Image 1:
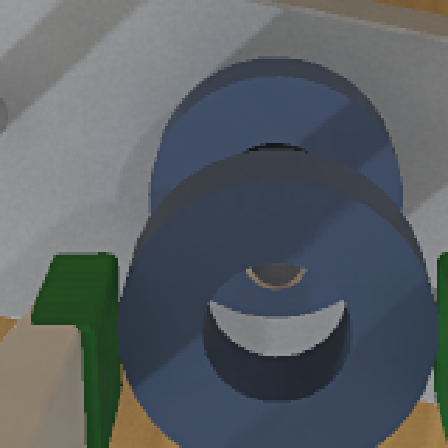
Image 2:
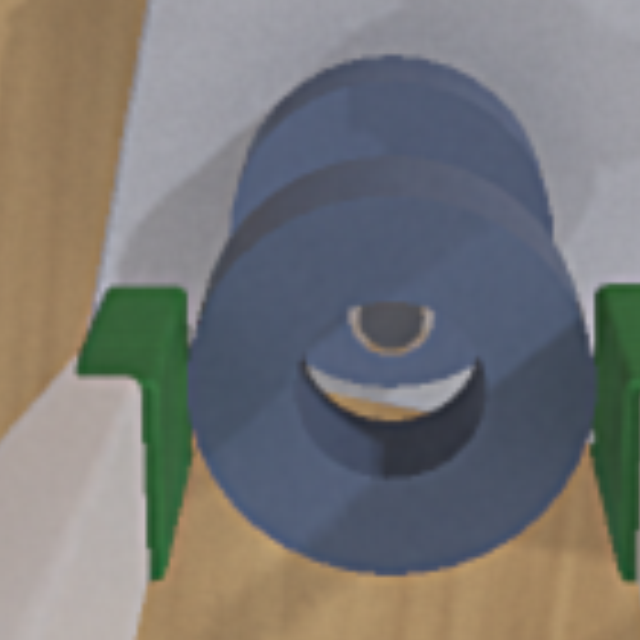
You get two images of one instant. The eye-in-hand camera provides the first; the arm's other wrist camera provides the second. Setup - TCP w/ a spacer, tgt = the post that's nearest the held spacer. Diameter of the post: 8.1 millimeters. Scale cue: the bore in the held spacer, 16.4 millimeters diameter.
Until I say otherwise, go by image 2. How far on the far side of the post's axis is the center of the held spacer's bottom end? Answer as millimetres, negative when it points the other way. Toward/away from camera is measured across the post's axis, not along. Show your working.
Image 2: leading end at x=390, y=337, post at x=391, y=319
Image 1: leading end at x=277, y=291, post at x=276, y=261
Let g be the gap along the axis, d the offset away from image 2's camera, and s the offset to the right in image 2
s ≈ -0.1 mm
In image 2 it looks 1.7 mm out along the axis: 0.36 g + 0.93 d = 1.7
In image 1 it looks 3.6 mm out along the axis: 0.35 g - 0.94 d = 3.6
Solving: g = 7.4 mm, d = -1.1 mm
=> -1.1
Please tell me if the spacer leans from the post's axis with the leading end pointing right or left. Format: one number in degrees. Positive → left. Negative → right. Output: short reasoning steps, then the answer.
Leading end at x=390, y=337
10 mm back along its center line: x=390, y=380
If it were straight, that would be at x=390, y=380
The difference has a component of 0.3 px right
At about 11.56 px/mm, that's 0.3 / 11.56 = 0.0 mm
Its back end leans asin(0.0 / 10) = 0° that way
=> 0
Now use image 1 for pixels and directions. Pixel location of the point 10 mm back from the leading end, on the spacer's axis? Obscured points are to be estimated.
x=277, y=325
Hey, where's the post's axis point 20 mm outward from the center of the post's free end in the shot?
x=276, y=326
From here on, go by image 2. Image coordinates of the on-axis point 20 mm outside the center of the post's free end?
x=391, y=404
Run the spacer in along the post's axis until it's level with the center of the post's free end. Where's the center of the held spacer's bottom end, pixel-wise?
x=390, y=308
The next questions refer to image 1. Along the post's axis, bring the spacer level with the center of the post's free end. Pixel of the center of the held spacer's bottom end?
x=277, y=269
